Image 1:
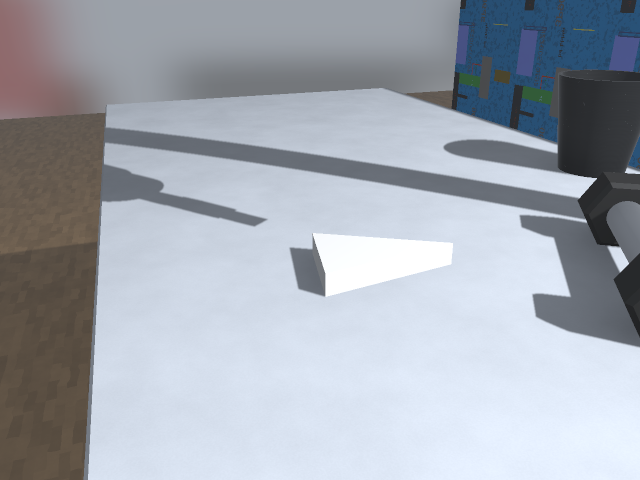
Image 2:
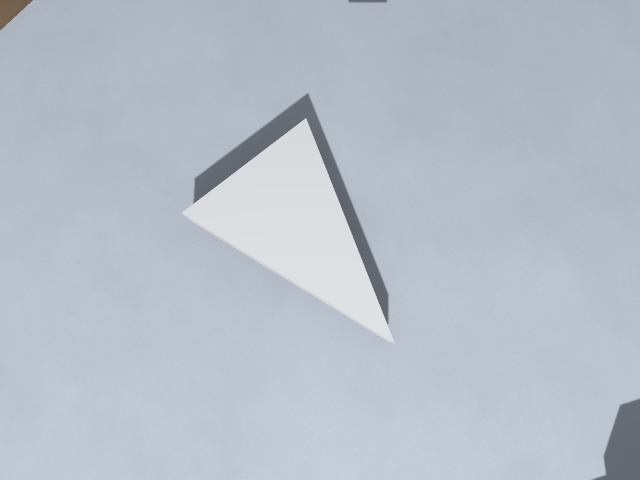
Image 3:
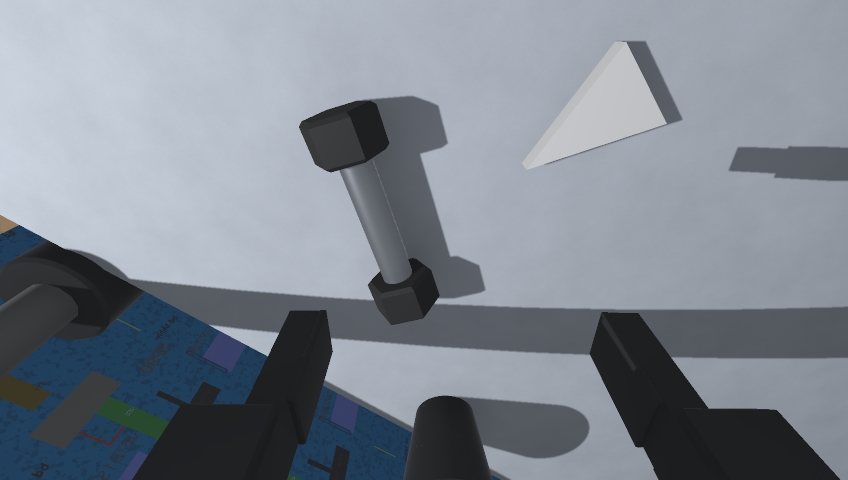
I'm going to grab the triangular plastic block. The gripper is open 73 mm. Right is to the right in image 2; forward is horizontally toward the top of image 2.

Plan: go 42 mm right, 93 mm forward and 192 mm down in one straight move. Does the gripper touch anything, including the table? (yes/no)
no
